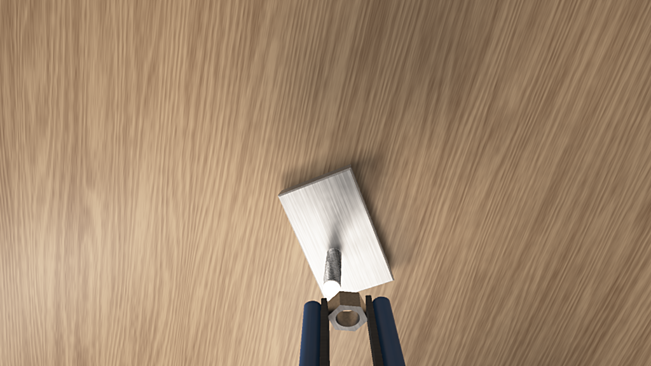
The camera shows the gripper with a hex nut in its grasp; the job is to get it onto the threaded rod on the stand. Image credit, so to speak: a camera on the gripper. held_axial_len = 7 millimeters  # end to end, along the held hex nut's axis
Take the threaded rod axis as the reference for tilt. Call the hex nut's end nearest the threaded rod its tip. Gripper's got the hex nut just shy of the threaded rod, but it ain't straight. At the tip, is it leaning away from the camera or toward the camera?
Toward
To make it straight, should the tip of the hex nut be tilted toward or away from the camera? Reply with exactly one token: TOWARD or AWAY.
AWAY
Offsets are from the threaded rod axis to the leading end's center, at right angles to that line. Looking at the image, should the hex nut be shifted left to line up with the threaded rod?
Yes
